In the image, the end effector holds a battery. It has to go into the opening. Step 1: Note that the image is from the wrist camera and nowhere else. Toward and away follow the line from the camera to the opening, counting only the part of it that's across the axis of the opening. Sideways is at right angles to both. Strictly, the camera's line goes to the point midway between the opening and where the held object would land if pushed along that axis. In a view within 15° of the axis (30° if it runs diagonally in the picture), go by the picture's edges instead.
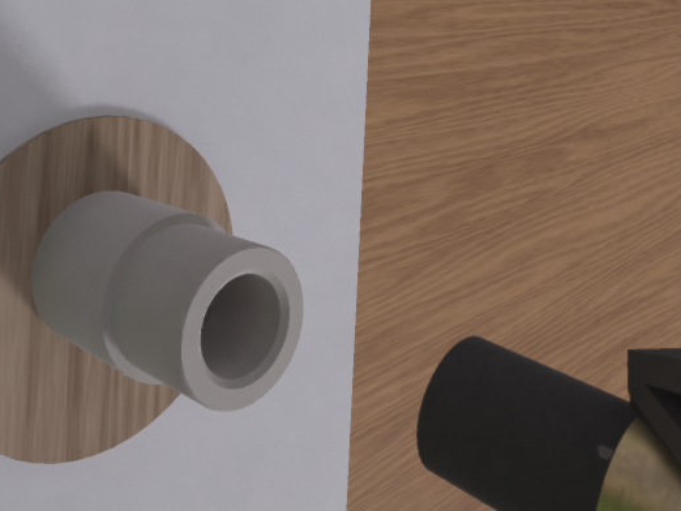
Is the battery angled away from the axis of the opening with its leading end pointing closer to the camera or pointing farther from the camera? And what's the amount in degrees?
closer, 4 degrees

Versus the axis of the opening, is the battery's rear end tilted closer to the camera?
no

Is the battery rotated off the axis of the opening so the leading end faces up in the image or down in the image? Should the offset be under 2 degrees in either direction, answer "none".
up

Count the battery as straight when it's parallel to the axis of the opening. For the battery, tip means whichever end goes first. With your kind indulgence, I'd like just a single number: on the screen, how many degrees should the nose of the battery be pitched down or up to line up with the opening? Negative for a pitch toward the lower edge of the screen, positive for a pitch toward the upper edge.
-4°

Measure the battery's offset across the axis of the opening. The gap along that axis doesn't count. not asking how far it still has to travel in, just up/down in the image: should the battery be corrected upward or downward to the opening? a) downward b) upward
a

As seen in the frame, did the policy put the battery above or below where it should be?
Above

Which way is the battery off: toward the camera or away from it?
Toward the camera, 5.5 mm.

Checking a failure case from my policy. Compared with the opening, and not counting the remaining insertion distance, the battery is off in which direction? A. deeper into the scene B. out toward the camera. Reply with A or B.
B

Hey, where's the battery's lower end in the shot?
(455, 402)

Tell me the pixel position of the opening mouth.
(246, 328)

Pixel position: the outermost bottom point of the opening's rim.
(225, 380)

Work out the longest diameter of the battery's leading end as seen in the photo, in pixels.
143 px

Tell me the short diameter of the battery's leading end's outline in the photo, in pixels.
65 px

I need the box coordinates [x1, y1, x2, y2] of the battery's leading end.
[414, 335, 492, 471]

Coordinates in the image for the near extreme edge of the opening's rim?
(210, 313)

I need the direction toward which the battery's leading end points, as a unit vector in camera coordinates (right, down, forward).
[-0.71, -0.13, 0.69]

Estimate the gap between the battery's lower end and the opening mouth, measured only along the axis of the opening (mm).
47.7 mm

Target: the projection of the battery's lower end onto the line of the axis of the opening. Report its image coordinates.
(471, 425)

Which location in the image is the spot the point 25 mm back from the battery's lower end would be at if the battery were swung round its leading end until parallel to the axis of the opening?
(640, 479)

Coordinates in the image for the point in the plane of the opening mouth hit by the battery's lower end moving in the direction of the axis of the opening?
(230, 308)

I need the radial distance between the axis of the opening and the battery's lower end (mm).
5.8 mm
